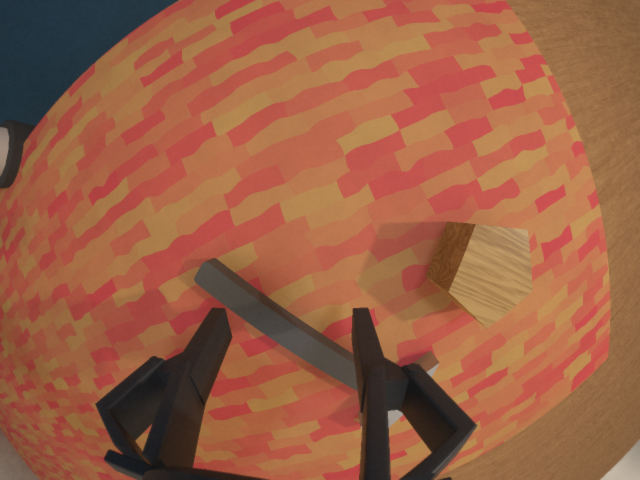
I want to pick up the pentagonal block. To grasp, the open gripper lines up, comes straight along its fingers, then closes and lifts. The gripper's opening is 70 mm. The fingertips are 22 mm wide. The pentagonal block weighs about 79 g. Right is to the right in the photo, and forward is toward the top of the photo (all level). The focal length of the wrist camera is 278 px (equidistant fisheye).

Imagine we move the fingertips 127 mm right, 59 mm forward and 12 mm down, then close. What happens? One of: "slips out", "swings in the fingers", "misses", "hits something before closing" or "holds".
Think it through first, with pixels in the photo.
Open fingertips: (446, 221) and (532, 221)
Their height above the table: 35 mm
Way in: clear.
The fingers overlap it by 10 mm from their tips.
Width at the pads: 48 mm
Once gripped, the pads press on it about 20° from head-on.
Weight: about 79 g
Center of mass: (481, 267)
The pads can hold that.
Answer: holds
